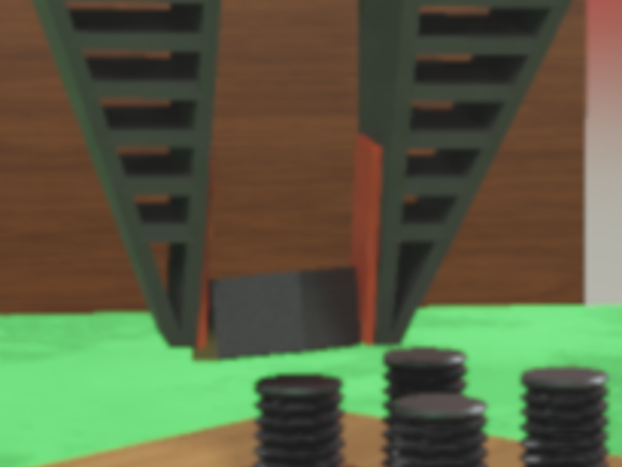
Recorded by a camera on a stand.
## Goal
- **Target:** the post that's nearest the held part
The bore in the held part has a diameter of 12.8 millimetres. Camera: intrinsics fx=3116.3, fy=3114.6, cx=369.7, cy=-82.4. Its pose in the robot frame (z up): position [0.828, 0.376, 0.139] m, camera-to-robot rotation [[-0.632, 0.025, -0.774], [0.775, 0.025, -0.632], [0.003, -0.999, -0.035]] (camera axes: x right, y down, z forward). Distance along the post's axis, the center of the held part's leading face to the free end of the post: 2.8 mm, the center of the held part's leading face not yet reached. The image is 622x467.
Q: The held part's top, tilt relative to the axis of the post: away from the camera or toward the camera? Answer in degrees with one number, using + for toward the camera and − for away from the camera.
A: -9
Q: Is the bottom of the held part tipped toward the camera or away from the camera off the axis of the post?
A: toward
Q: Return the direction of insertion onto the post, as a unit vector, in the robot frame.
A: [0.00, 0.00, -1.00]
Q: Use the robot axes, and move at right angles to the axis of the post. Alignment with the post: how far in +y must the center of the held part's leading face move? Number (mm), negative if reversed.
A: 3.5
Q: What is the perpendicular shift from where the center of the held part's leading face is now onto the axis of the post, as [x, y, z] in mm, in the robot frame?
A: [-0.2, 3.5, 0.0]
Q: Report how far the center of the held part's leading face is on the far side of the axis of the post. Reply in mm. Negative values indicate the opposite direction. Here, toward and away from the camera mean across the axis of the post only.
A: 2.1
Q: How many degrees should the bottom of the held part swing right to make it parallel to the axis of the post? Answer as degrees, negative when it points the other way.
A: -6
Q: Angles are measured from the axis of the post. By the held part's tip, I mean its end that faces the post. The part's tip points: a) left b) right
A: b
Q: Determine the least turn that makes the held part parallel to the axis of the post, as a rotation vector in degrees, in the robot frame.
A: [-10, 3, 0]
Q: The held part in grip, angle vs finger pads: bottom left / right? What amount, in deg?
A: right, 5°
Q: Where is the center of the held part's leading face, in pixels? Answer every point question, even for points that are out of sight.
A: (277, 355)
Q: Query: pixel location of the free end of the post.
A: (299, 380)
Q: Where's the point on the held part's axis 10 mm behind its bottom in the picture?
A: (269, 275)
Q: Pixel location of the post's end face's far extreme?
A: (299, 372)
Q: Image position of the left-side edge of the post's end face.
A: (253, 380)
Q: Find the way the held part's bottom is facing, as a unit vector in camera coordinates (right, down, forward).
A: [0.10, 0.99, -0.12]
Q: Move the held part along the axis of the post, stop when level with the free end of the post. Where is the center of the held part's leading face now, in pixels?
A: (277, 377)
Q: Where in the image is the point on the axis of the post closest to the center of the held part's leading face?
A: (299, 357)
